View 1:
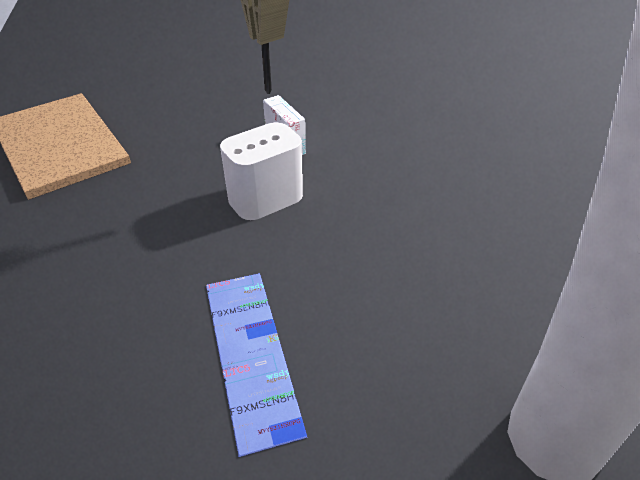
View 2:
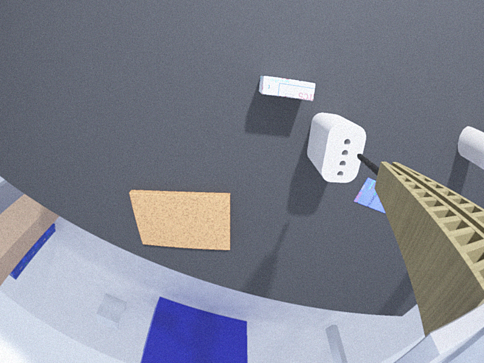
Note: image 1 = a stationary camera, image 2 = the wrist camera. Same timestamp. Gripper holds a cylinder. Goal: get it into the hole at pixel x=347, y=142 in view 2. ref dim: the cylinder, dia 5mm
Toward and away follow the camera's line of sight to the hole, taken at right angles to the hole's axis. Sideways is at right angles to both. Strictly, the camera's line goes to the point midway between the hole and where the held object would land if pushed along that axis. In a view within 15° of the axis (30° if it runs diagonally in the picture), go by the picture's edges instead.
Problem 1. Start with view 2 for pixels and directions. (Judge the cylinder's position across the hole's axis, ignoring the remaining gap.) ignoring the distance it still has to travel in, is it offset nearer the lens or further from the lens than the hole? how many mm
nearer the lens, 5 mm
